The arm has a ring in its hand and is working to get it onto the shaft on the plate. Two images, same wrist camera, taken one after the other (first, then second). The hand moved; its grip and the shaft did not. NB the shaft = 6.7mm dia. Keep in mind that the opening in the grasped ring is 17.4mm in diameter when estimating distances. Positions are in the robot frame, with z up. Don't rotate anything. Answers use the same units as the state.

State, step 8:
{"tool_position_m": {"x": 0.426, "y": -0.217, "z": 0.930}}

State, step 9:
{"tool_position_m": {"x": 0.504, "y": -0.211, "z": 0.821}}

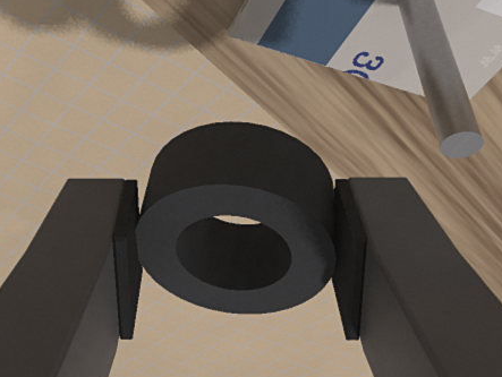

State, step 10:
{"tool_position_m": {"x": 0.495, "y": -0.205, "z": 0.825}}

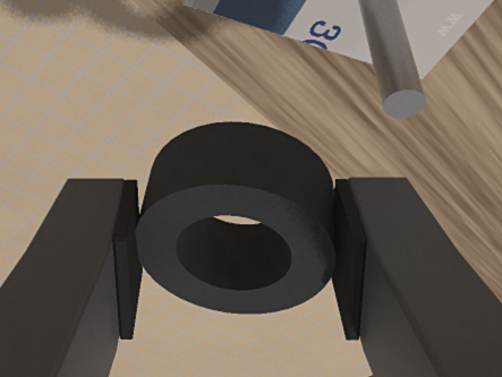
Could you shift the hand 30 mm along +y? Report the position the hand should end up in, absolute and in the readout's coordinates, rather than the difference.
{"x": 0.495, "y": -0.175, "z": 0.825}
